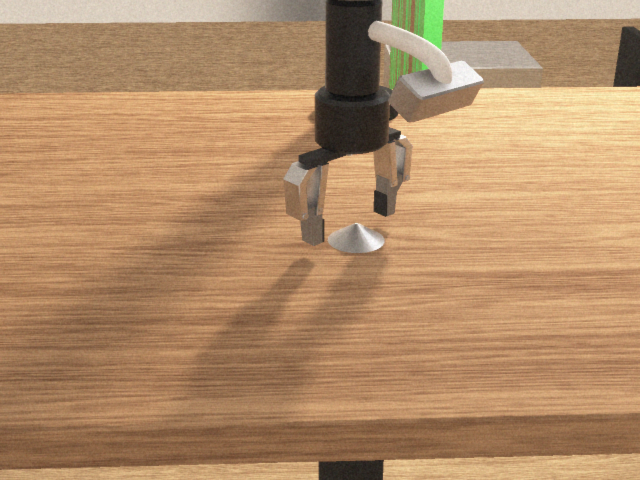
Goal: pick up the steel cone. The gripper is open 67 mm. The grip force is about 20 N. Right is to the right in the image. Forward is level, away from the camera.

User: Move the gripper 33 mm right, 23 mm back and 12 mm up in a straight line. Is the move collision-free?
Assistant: Yes
